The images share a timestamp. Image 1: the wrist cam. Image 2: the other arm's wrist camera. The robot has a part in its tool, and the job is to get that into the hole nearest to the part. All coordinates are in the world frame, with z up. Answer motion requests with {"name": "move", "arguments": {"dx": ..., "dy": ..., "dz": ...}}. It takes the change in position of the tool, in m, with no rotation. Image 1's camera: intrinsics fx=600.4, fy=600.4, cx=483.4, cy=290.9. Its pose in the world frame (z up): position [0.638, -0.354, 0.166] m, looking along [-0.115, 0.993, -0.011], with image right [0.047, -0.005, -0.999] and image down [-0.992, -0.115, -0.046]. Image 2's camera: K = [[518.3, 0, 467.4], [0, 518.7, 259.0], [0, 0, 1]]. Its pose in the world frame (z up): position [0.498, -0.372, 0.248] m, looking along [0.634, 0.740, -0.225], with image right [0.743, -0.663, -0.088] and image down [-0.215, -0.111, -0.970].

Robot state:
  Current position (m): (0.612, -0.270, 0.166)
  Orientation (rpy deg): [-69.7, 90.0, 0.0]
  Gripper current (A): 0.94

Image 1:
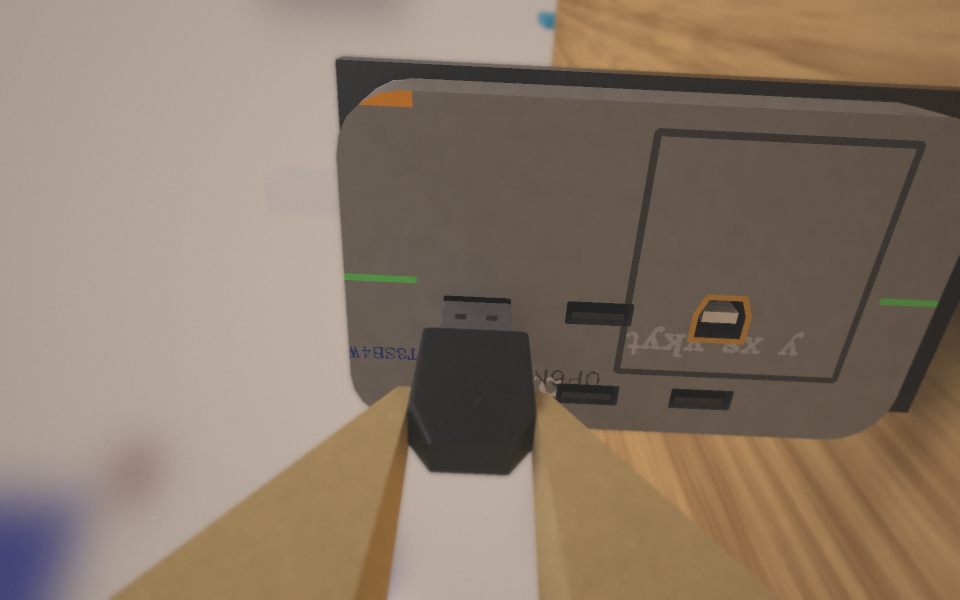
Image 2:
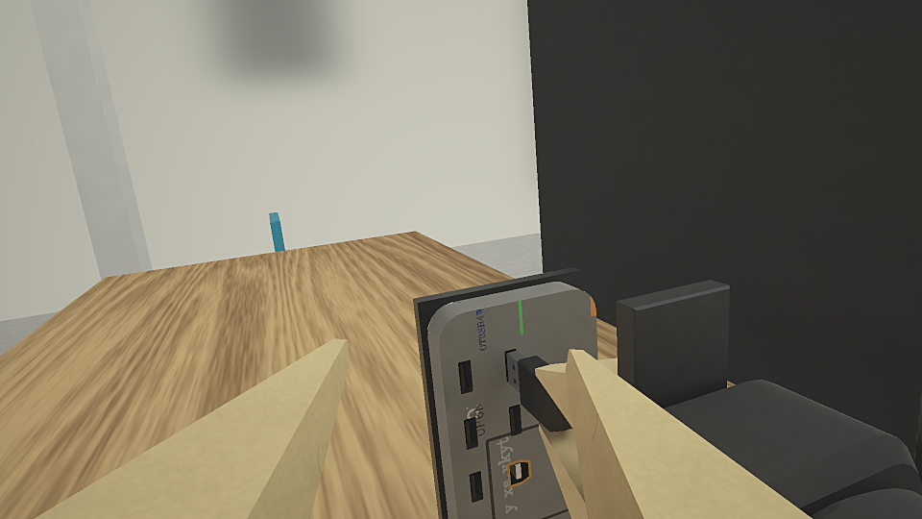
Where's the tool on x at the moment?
0.612
